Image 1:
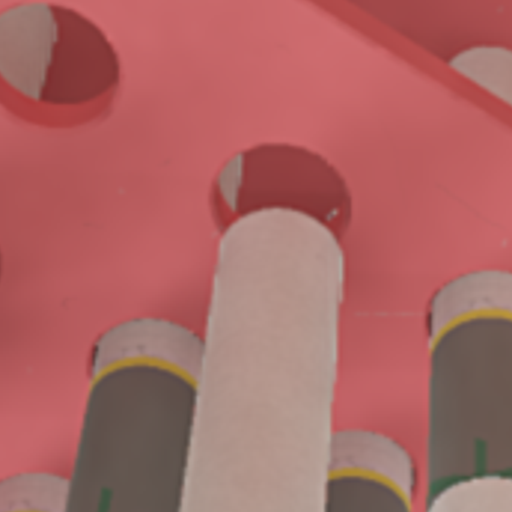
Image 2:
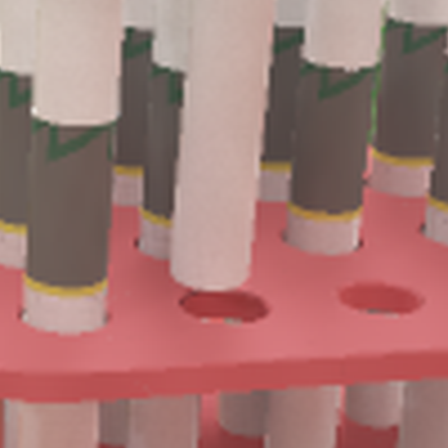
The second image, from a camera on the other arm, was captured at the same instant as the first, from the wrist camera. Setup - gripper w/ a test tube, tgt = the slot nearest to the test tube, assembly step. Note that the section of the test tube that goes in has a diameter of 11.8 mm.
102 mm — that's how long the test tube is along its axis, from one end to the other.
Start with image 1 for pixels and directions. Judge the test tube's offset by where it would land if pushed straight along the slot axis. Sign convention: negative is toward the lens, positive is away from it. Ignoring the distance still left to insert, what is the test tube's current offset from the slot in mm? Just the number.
3.4
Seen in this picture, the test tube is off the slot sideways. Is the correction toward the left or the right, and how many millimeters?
Toward the left, 0.6 mm
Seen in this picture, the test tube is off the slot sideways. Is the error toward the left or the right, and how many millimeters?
Toward the right, 0.6 mm
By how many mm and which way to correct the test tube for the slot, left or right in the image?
0.6 mm left
